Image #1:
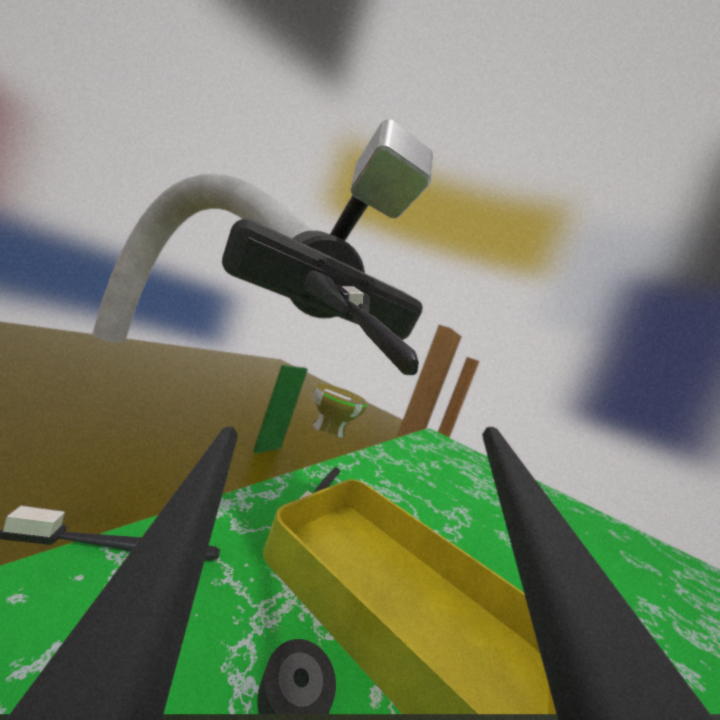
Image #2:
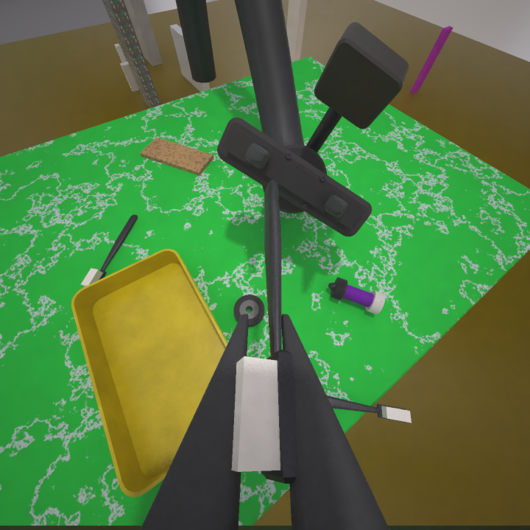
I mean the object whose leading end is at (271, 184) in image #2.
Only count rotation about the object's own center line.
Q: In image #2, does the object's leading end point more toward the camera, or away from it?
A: Away

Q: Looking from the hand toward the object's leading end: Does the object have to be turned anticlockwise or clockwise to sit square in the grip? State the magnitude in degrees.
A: Anticlockwise, 24°

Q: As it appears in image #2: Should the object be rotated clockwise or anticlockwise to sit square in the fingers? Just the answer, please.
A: Anticlockwise

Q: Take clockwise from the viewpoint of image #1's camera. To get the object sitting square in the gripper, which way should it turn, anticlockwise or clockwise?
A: Clockwise
